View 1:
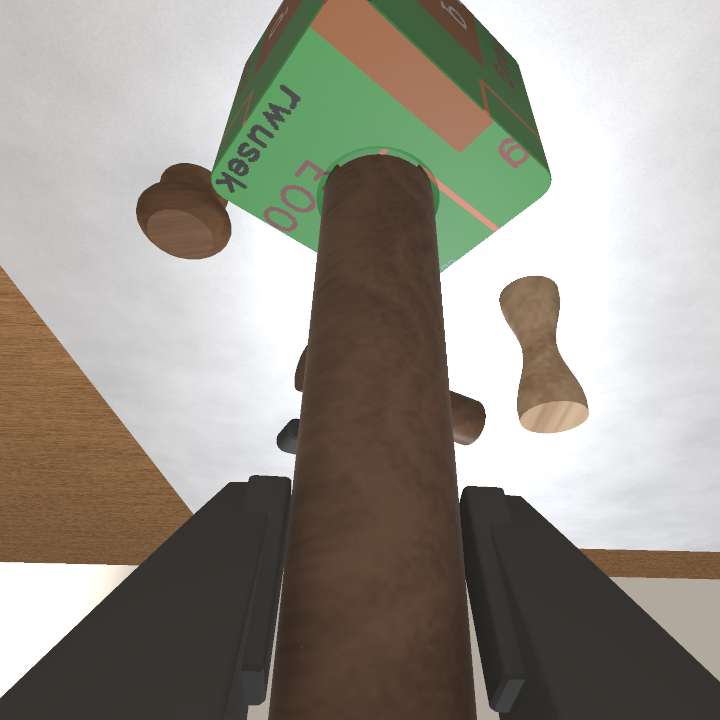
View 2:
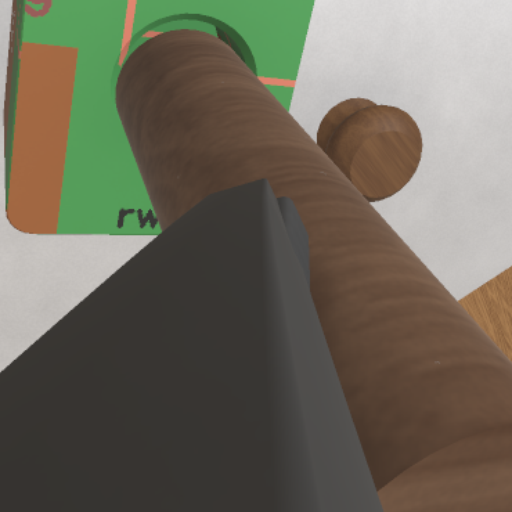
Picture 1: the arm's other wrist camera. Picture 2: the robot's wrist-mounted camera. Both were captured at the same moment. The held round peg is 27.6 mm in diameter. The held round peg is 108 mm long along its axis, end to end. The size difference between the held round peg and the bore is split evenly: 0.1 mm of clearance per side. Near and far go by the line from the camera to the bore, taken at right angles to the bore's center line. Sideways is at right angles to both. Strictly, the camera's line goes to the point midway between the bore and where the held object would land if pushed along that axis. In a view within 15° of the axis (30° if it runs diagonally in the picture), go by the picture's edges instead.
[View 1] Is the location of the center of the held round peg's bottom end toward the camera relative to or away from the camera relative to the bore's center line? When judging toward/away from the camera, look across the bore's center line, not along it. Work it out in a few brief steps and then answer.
View 1: tip at (378, 203), bore at (377, 202)
View 2: tip at (182, 93), bore at (186, 86)
Let g be the gap along the axis, d the offset away from view 1's camera, and s the offset to the right in view 1
s ≈ 0.1 mm
In view 1 it looks 0.4 mm out along the axis: 0.61 g + 0.79 d = 0.4
In view 2 it looks -1.4 mm across the axis (right is positive): 1.0 d = -1.4
Solving: g = 2.5 mm, d = -1.4 mm
Answer: toward
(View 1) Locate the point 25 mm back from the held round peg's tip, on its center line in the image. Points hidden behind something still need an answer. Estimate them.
(377, 276)
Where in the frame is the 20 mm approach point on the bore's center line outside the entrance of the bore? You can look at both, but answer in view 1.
(377, 257)
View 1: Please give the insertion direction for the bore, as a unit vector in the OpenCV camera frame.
[0.02, -0.82, 0.57]
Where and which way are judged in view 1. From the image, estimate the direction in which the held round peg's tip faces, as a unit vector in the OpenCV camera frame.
[0.02, -0.82, 0.57]
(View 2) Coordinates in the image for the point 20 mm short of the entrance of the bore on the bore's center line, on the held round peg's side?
(209, 123)
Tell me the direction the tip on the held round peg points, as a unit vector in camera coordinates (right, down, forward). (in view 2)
[-0.35, -0.42, 0.84]
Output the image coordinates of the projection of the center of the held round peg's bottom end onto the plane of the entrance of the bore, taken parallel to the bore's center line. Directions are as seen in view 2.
(180, 89)
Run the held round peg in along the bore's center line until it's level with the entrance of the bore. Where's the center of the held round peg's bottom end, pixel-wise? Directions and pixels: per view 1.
(378, 197)
